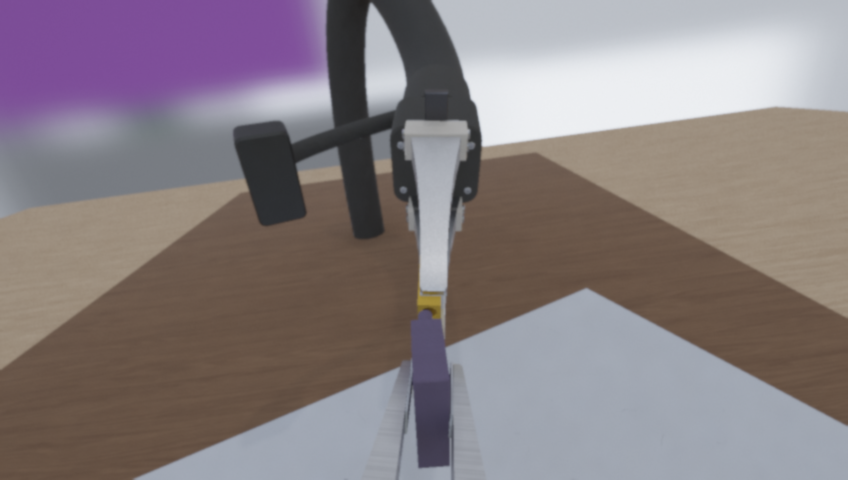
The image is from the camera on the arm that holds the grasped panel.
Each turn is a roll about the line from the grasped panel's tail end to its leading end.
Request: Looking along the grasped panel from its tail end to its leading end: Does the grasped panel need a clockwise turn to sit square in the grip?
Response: yes
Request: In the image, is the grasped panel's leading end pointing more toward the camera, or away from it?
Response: away
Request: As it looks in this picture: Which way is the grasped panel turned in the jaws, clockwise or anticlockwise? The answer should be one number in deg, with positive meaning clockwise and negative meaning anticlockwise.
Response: -4.0
